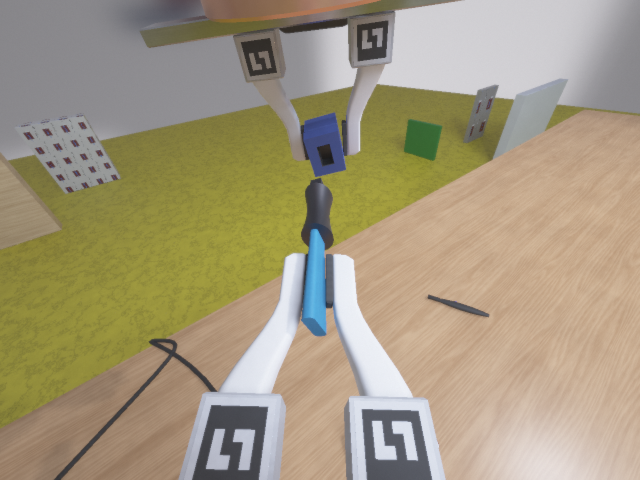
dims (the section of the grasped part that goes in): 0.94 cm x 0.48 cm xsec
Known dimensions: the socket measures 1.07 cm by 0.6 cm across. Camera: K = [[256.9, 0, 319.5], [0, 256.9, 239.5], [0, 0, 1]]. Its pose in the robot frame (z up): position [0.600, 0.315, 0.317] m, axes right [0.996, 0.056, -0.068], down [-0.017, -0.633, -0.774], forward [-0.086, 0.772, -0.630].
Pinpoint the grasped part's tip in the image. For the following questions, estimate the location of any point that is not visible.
(319, 187)
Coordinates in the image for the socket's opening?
(325, 155)
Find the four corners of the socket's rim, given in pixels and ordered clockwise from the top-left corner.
(317, 147), (329, 144), (333, 163), (322, 166)
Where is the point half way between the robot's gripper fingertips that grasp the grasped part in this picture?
(319, 256)
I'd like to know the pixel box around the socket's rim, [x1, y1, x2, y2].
[317, 144, 333, 166]
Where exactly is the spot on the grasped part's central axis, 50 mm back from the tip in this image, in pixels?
(315, 286)
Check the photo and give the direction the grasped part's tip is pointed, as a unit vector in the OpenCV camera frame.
[0.02, -0.74, 0.67]
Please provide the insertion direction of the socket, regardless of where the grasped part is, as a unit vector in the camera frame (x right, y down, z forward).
[-0.02, -0.73, 0.68]
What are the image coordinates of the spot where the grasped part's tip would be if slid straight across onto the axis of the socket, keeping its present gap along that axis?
(327, 186)
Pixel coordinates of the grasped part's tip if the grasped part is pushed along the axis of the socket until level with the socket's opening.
(318, 156)
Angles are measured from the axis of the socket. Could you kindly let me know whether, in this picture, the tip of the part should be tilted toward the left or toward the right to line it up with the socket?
The tip should be tilted toward the left.
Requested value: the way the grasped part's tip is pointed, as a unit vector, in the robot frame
[-0.03, 0.99, 0.15]
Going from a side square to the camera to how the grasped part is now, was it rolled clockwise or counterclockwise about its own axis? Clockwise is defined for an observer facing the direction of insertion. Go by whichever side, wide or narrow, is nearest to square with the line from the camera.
counterclockwise
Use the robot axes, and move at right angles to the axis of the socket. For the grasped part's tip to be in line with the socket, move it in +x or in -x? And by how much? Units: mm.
+x, 4 mm
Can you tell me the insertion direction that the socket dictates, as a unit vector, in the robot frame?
[-0.06, 0.99, 0.14]
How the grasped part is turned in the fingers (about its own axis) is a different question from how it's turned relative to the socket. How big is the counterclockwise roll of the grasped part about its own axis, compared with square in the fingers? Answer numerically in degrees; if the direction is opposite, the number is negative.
20
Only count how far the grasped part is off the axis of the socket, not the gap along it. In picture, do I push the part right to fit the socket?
Yes
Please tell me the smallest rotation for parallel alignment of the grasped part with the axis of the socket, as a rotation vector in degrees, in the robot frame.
[-1, 0, 2]
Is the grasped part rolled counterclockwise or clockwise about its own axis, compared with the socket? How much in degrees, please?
counterclockwise, 4 degrees
